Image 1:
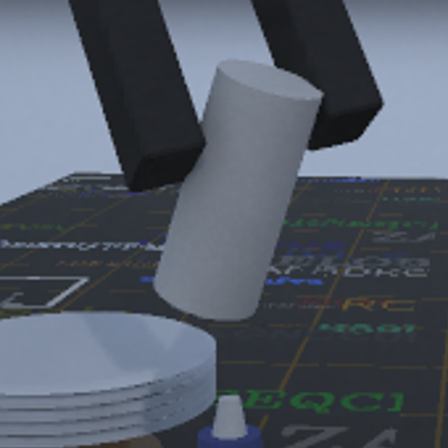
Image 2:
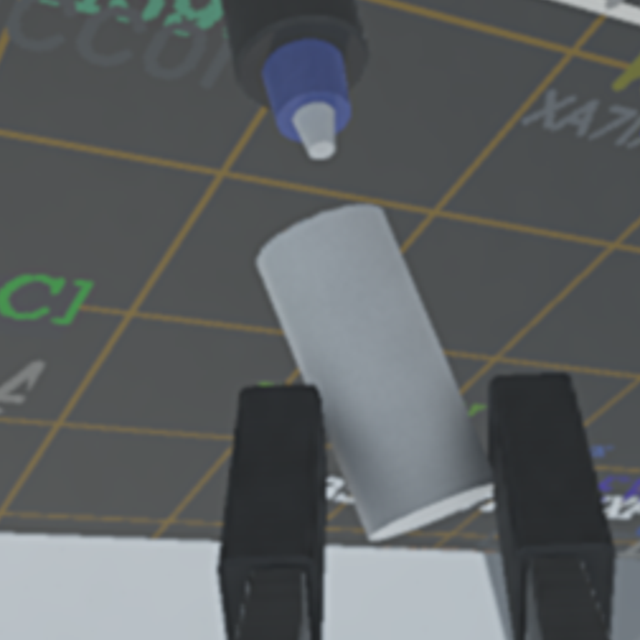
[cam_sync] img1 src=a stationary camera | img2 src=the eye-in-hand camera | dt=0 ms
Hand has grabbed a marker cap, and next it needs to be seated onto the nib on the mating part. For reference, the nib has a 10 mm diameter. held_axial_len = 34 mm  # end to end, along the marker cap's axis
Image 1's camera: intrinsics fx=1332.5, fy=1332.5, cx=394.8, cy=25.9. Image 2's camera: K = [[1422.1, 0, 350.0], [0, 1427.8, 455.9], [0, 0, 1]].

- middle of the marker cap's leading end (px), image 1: (204, 296)
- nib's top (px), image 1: (229, 398)
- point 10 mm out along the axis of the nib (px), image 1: (229, 328)
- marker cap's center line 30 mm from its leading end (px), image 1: (262, 104)
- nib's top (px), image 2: (321, 150)
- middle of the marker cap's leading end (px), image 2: (319, 236)
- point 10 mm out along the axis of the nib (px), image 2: (337, 218)
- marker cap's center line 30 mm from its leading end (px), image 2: (420, 480)
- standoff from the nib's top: 14.3 mm
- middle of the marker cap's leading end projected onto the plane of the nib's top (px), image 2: (297, 137)
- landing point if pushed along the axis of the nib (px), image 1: (204, 394)
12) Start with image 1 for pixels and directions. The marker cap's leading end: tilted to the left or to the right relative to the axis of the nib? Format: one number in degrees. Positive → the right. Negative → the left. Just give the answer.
-16
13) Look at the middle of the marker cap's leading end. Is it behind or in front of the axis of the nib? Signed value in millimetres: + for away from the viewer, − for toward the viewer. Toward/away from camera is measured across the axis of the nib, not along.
2.1
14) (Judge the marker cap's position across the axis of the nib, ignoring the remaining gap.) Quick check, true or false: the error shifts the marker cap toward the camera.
False
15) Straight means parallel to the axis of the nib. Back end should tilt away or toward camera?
away
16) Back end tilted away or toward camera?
toward
